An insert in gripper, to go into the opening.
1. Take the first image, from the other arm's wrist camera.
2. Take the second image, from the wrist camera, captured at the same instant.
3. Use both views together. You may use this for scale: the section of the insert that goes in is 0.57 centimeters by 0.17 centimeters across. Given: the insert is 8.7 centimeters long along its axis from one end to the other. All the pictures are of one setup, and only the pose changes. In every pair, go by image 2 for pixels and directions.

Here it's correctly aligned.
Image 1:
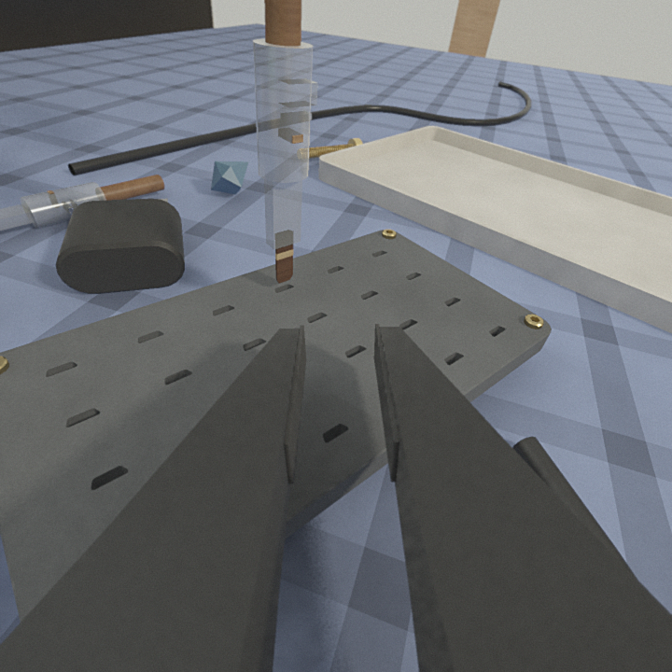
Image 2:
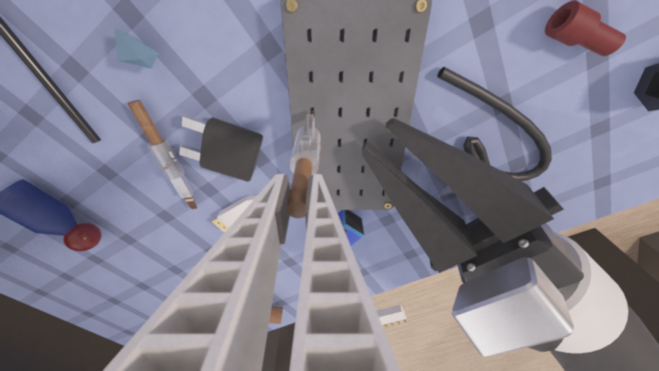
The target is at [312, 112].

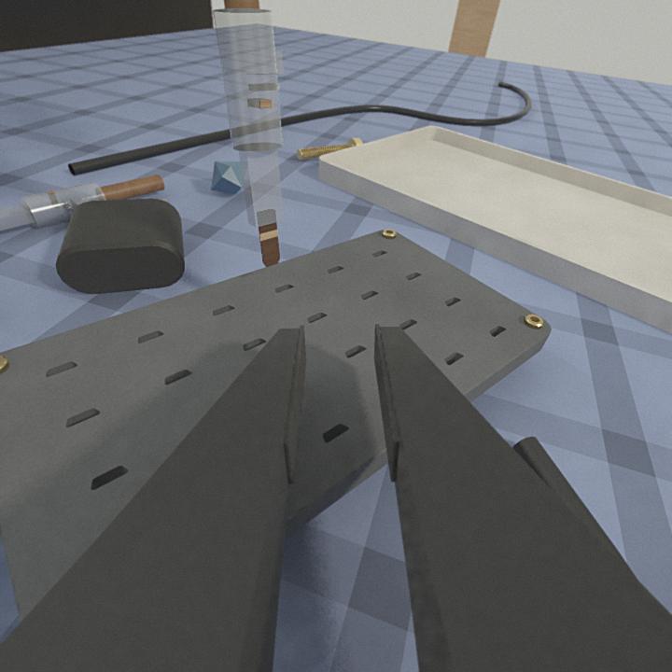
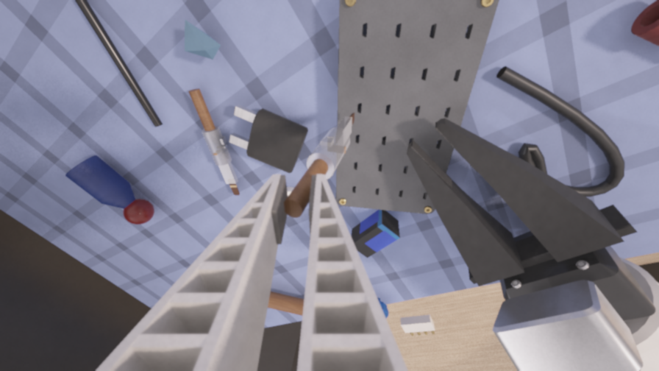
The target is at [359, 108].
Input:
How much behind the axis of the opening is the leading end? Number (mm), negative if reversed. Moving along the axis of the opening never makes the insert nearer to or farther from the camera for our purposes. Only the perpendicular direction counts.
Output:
3

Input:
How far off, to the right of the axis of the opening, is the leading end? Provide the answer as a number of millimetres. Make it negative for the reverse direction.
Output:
-3

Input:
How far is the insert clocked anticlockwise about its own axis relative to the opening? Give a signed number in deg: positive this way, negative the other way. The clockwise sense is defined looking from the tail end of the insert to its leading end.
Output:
0

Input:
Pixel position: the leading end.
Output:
[353, 116]

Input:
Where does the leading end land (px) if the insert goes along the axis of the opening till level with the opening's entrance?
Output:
[354, 111]

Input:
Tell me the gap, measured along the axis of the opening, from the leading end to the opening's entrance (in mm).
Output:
7 mm

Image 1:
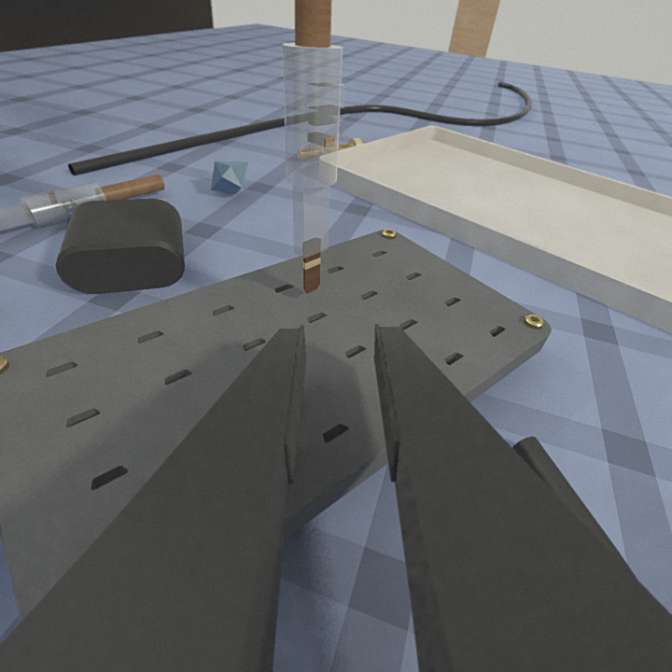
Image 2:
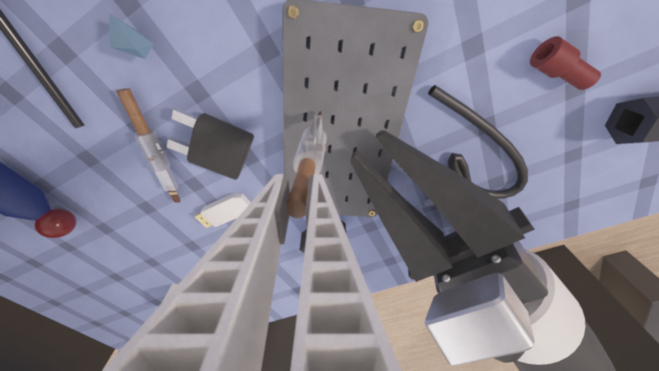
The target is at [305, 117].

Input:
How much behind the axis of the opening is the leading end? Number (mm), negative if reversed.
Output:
-4

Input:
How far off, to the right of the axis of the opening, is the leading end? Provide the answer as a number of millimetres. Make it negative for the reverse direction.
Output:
9

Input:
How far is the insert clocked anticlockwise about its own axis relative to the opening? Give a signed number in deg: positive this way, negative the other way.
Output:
5

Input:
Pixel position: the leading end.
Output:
[320, 114]

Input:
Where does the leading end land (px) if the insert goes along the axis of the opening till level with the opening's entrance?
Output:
[320, 113]

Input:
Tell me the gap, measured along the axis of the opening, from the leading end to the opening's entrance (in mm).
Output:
3 mm
